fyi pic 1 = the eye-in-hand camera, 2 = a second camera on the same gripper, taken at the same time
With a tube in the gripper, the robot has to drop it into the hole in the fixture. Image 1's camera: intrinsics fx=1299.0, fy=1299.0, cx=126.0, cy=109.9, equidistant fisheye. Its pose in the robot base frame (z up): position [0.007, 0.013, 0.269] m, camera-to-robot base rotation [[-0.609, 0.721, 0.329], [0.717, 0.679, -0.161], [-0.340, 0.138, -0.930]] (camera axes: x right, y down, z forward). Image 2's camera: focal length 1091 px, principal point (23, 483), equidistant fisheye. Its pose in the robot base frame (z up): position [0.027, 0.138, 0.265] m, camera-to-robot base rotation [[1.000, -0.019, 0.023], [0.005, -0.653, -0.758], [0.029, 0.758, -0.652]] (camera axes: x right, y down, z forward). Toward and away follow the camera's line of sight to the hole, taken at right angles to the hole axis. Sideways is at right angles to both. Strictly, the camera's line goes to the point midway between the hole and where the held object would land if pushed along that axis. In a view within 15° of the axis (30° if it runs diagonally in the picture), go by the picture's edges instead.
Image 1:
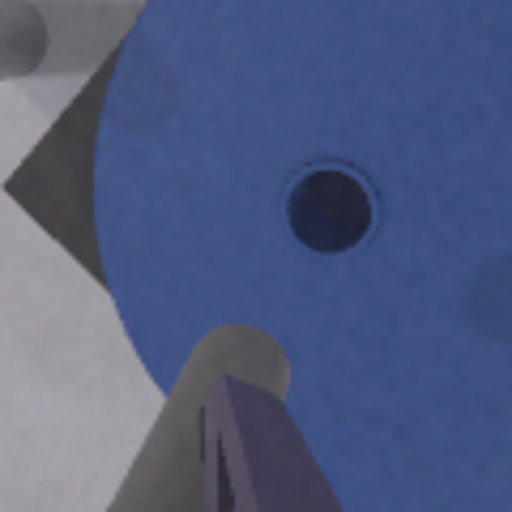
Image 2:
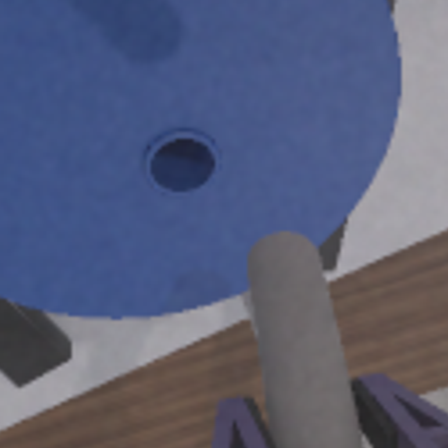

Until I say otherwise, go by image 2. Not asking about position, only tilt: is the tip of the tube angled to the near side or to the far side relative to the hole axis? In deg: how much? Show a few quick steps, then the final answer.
If it were straight, the tube would be seen about 40° from end-on
It's seen about 33° from end-on
Its tail end leans 40 - 33 = 7° to the near side, so its tip points to the far side
Answer: far side, 7°

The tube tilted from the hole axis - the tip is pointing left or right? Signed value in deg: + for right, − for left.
+4

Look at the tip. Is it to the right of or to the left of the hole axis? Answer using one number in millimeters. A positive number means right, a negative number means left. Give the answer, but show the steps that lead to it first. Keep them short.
Tip at (283, 263), hole at (182, 165)
Gap along the axis ≈ 41.6 mm
Pushed straight in, it lands at (242, 143)
Its miss has a component of 63.2 px right
Scale that way ≈ 4.71 px/mm
Offset = 63.2 / 4.71 = 13.4 mm
Answer: +13.4

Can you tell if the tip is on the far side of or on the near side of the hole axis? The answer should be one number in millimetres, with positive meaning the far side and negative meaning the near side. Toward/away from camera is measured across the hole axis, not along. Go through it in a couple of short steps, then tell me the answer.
Image 2: tip at (283, 263), hole at (182, 165)
Image 1: tip at (238, 372), hole at (328, 212)
Let g be the gap along the axis, d the offset away from image 2's camera, and s the offset to the right in image 2
s ≈ 13.4 mm
In image 2 it looks 21.6 mm out along the axis: 0.56 g + 0.83 d - 0.04 s = 21.6
In image 1 it looks 5.6 mm across the axis (right is positive): -0.94 d + 0.34 s = 5.6
Solving: g = 41.2 mm, d = -1.1 mm
Answer: -1.1
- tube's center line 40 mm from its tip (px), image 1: (191, 491)
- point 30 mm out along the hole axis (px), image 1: (286, 258)
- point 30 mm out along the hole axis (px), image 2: (204, 249)
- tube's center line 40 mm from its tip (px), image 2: (309, 403)
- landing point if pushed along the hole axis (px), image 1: (305, 288)
